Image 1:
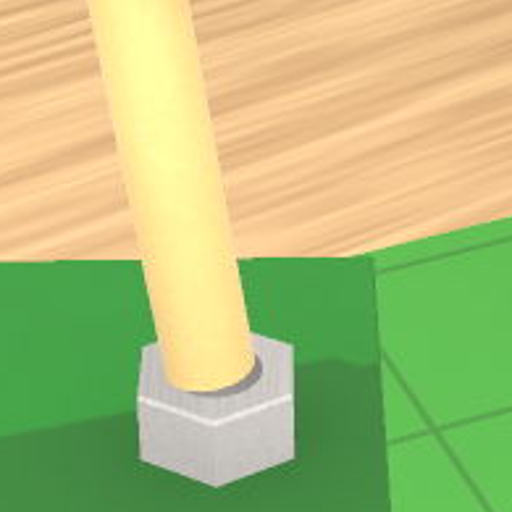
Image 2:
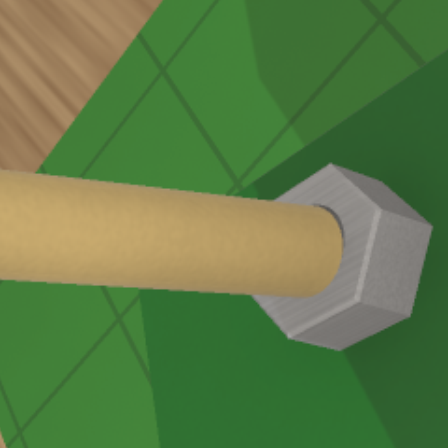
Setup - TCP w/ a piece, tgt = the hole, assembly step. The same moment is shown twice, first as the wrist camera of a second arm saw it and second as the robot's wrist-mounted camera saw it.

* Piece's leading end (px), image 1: (210, 366)
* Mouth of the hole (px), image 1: (216, 369)
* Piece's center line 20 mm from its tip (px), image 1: (177, 202)
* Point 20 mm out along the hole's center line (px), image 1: (209, 209)
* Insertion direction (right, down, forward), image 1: [0.03, 0.86, 0.51]
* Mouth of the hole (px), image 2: (306, 250)
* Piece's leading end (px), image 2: (306, 252)
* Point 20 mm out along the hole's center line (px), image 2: (164, 208)
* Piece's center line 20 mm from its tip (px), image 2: (160, 239)
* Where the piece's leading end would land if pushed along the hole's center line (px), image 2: (311, 253)
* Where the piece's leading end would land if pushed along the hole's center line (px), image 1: (210, 372)
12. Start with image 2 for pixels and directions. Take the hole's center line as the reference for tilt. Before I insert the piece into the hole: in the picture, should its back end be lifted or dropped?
Lifted
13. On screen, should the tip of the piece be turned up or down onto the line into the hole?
down
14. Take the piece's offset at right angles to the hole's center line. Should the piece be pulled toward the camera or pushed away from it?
pushed
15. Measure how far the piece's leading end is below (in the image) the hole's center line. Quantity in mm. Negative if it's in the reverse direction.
+0.1
